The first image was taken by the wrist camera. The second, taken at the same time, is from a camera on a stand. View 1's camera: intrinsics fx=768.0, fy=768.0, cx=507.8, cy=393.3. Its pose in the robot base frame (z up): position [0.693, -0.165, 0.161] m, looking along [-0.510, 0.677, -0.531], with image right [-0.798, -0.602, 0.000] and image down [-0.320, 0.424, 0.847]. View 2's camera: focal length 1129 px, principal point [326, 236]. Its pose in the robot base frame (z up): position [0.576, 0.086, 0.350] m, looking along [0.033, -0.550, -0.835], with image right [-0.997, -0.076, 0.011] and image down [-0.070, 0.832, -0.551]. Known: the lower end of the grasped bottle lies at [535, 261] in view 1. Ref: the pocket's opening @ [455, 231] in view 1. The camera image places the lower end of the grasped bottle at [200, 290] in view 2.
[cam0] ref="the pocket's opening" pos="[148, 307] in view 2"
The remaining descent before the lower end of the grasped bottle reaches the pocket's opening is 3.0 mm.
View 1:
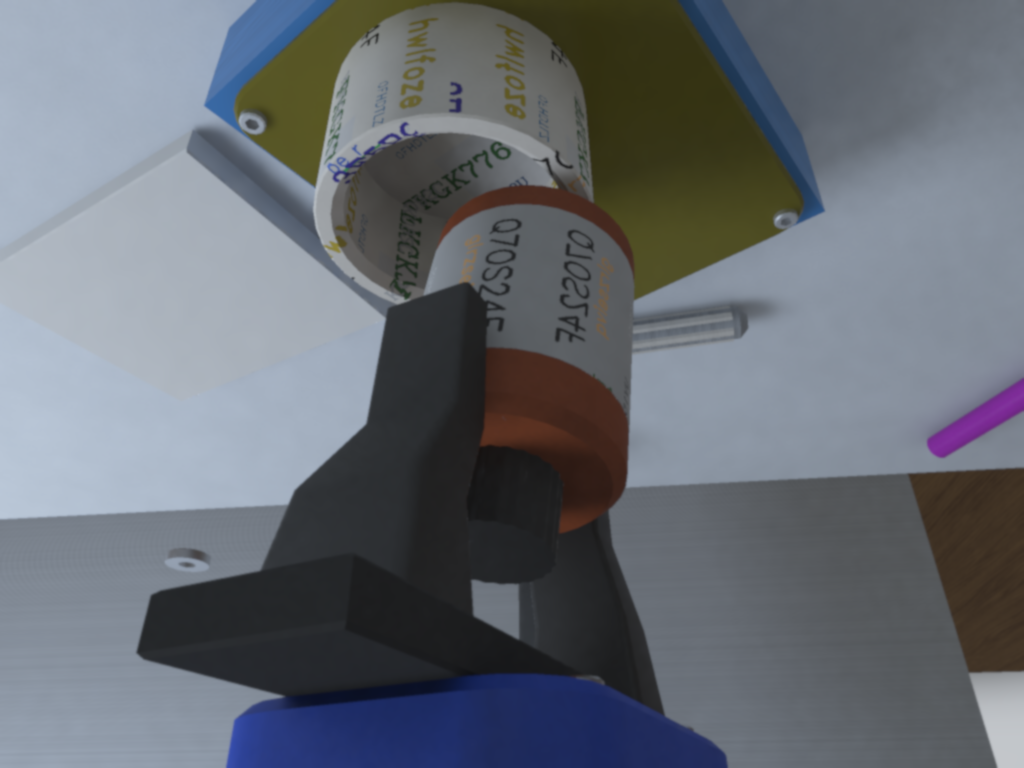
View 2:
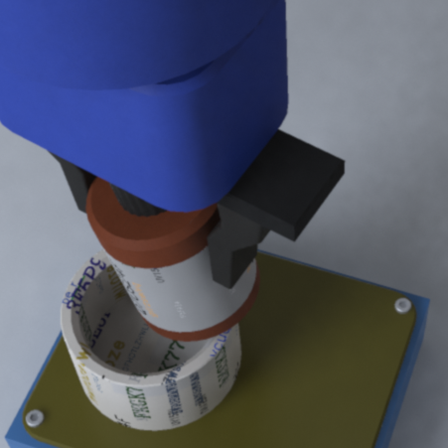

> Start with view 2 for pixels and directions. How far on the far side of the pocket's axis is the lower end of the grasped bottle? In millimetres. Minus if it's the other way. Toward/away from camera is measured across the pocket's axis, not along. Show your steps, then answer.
View 2: leading end at [200, 290], pocket at [148, 307]
View 1: leading end at [535, 261], pocket at [455, 231]
Let g be the gap along the axis, d the offset away from view 2's camera, and s the offset to the right in view 2
s ≈ 15.8 mm
In view 2 it looks 1.1 mm out along the axis: 0.51 g + 0.86 d - 0.04 s = 1.1
In view 1 it looks 4.6 mm out along the axis: 0.72 g - 0.67 d + 0.16 s = 4.6
Solving: g = 3.1 mm, d = 0.2 mm
Final answer: 0.2
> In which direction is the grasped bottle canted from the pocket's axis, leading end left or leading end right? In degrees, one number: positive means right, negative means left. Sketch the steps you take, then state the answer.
Leading end at [200, 290]
30 mm back along its center line: [172, 231]
If it were straight, that would be at [191, 234]
The difference has a component of 17.6 px left
At about 3.7 px/mm, that's 17.6 / 3.7 = 4.8 mm
Its rear end leans asin(4.8 / 30) = 9° that way, so its leading end points right
Final answer: 9
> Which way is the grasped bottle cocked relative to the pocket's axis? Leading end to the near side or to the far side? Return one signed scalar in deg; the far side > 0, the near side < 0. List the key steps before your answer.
Leading end at [200, 290]
30 mm back along its center line: [172, 231]
If it were straight, that would be at [191, 234]
The difference has a component of 7.1 px to the far side
At about 3.04 px/mm, that's 7.1 / 3.04 = 2.3 mm
Its rear end leans asin(2.3 / 30) = 4° that way, so its leading end points to the near side
Final answer: -4
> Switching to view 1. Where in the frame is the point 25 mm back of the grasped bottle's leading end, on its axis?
[520, 359]
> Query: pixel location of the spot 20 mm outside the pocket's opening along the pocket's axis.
[450, 316]
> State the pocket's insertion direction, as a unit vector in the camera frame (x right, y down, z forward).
[0.00, -0.85, 0.53]
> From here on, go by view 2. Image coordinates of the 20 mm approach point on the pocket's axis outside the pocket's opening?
[139, 271]
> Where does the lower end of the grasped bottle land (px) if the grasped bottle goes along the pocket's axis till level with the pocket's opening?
[201, 295]
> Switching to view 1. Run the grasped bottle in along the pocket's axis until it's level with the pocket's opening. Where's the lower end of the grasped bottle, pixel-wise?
[535, 249]
